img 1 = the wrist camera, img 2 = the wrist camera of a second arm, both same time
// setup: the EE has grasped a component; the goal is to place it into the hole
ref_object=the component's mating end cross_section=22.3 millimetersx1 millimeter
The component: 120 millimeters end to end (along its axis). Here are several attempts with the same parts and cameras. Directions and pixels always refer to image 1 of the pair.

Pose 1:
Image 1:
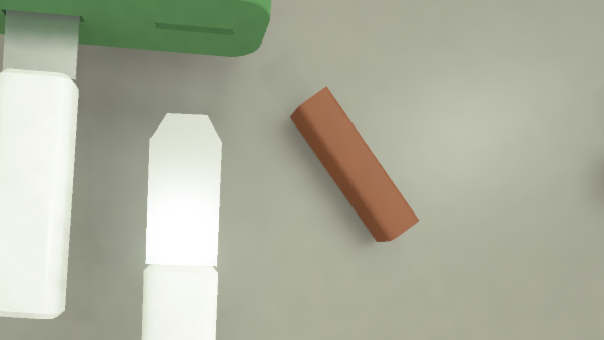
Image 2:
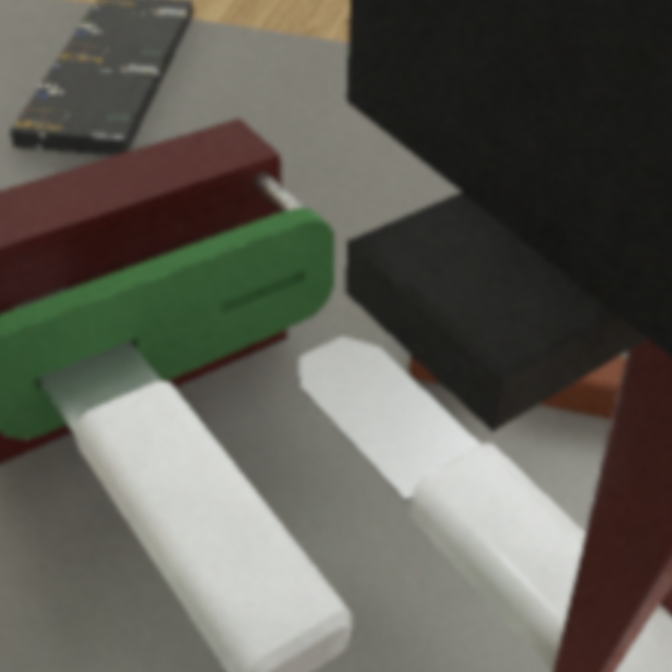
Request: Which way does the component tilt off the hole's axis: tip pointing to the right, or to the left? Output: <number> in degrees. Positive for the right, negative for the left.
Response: -2
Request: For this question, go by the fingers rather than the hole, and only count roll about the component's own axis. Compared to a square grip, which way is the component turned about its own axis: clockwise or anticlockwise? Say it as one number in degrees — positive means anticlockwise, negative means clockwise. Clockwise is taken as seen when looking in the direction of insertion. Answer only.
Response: 0
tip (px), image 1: (187, 114)

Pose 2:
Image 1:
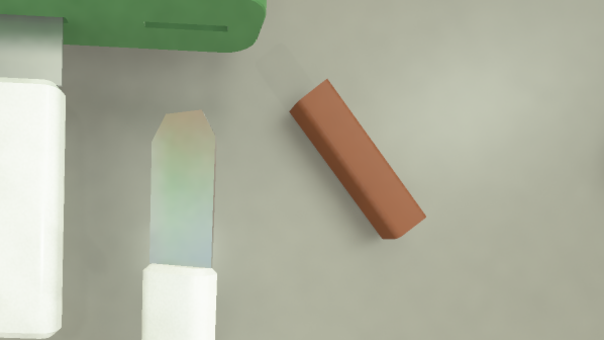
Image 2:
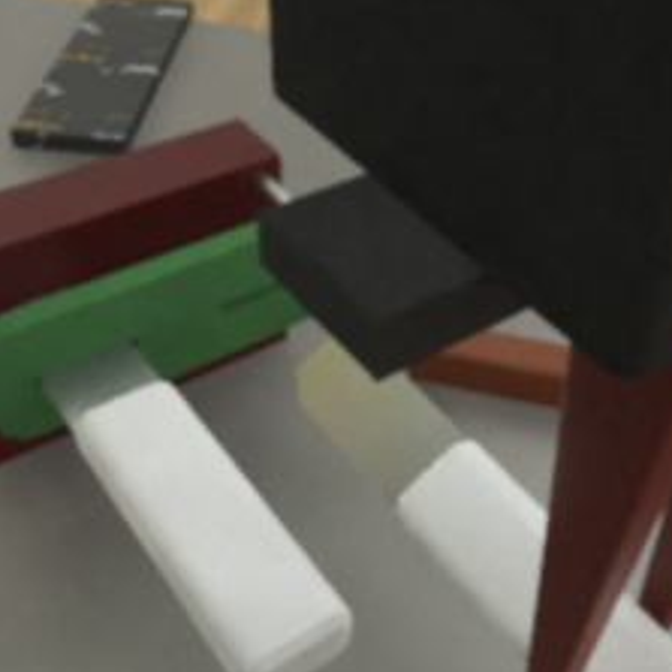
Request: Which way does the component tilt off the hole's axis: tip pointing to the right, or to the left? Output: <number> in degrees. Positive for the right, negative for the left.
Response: -1
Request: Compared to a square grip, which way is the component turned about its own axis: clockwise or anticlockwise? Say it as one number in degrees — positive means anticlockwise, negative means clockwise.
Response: 30
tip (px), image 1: (183, 112)

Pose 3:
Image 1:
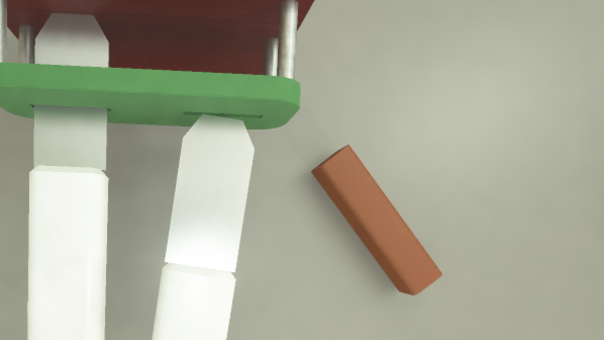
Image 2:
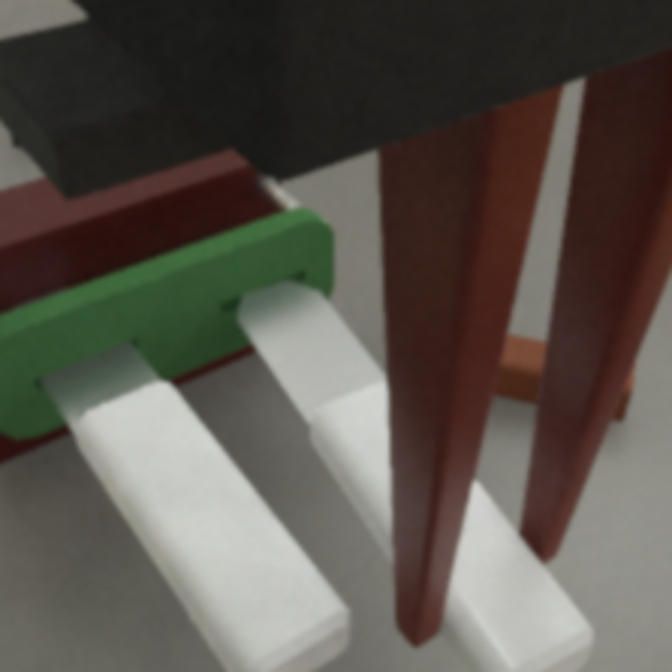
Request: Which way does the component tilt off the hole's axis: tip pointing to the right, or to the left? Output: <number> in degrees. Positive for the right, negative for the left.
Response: 6
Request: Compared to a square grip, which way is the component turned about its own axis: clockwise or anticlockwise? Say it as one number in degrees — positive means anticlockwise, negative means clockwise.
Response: 0
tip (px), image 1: (222, 117)

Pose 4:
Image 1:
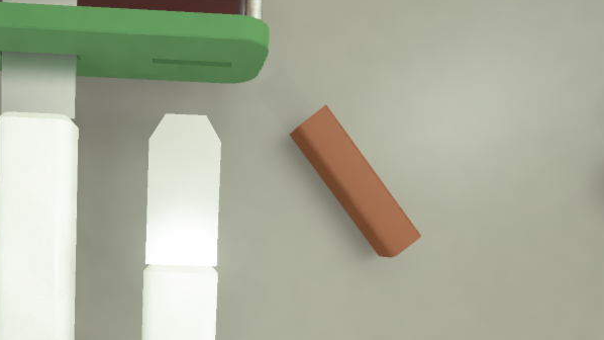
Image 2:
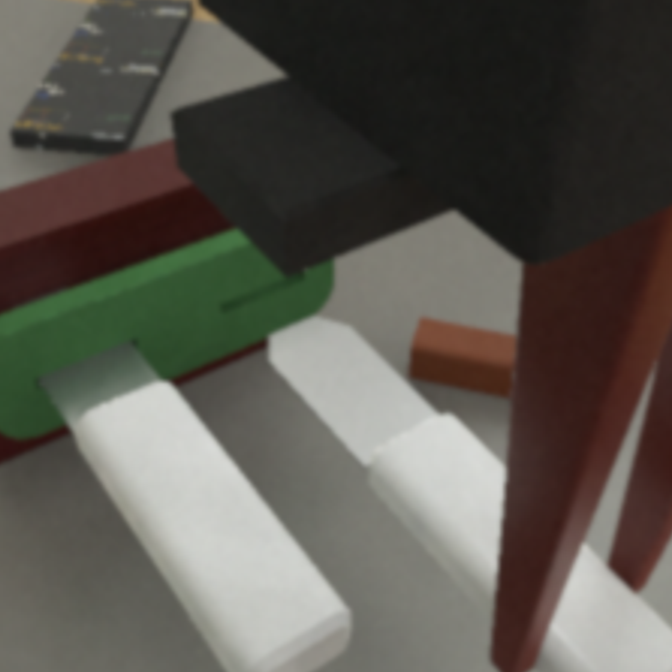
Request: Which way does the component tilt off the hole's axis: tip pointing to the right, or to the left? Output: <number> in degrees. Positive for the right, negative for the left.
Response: 0
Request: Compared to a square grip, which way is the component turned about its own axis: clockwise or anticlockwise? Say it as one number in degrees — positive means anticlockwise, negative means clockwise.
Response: 0
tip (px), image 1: (186, 114)

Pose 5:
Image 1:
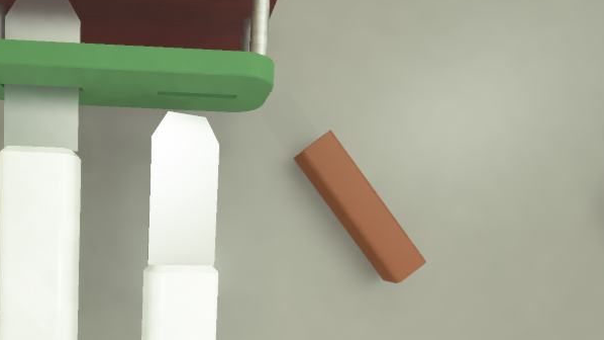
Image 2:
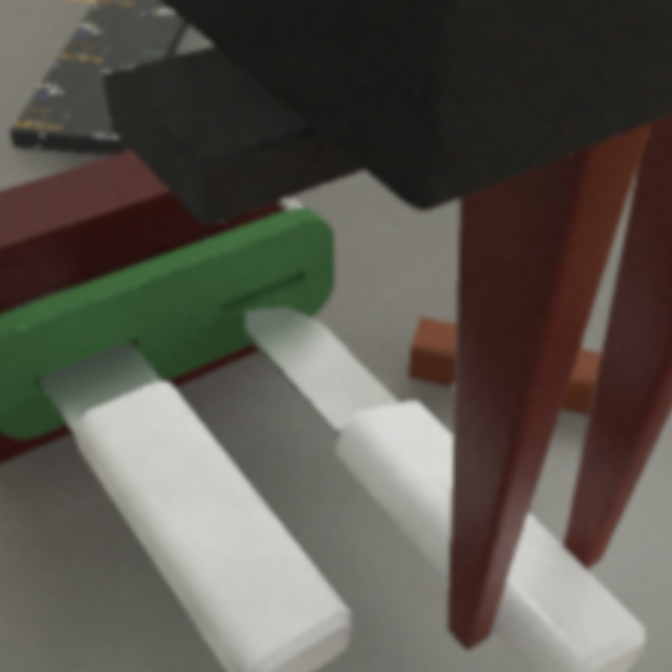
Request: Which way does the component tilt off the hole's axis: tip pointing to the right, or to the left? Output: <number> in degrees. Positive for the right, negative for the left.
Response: 0
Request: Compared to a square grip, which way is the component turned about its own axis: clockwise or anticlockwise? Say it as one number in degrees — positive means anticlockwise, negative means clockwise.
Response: -21
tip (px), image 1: (187, 114)
